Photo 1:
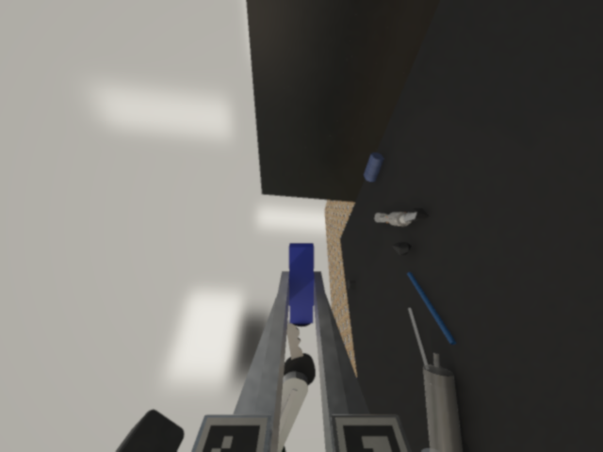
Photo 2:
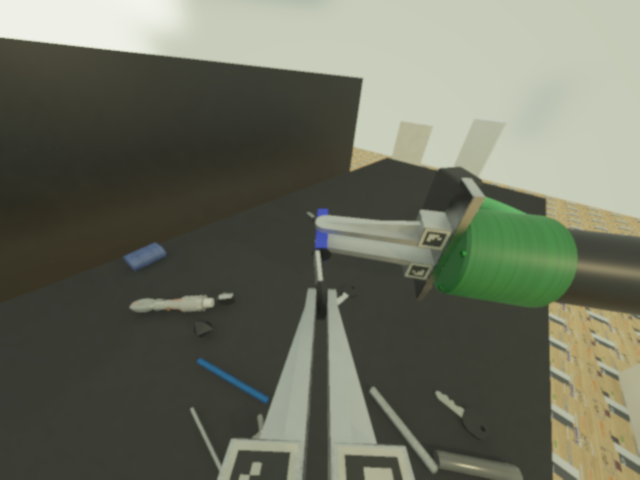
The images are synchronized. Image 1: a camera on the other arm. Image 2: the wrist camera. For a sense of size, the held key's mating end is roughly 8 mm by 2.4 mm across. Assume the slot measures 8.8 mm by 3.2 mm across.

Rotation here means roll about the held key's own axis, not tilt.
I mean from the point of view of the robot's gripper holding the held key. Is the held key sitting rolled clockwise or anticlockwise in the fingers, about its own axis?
clockwise

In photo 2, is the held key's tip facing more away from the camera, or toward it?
away
